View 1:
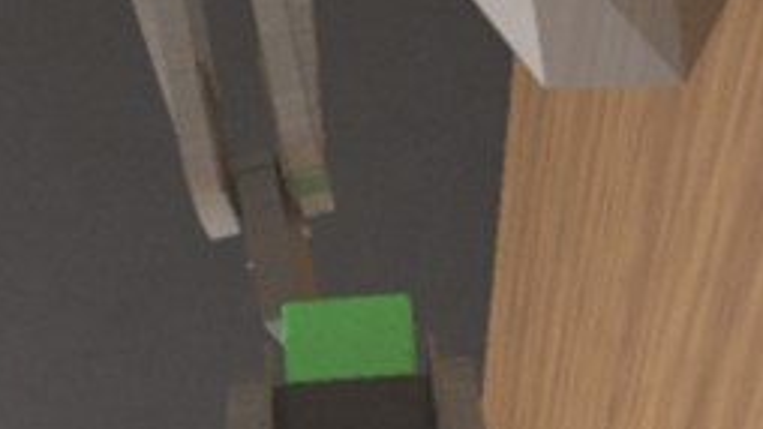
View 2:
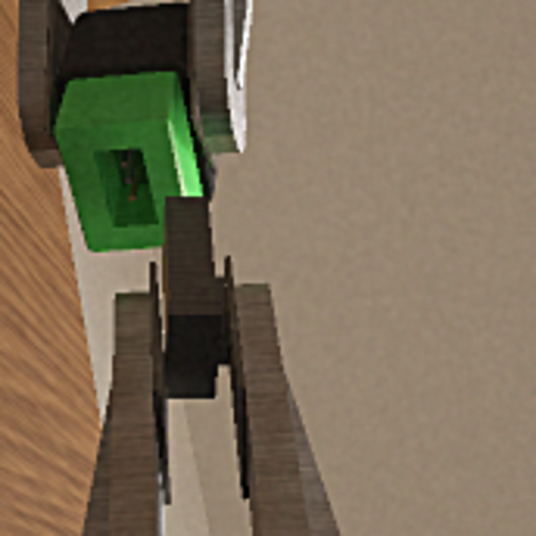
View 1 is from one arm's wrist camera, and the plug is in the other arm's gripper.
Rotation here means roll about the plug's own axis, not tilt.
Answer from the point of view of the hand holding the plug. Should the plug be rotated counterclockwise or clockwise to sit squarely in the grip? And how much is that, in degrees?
counterclockwise, 6 degrees
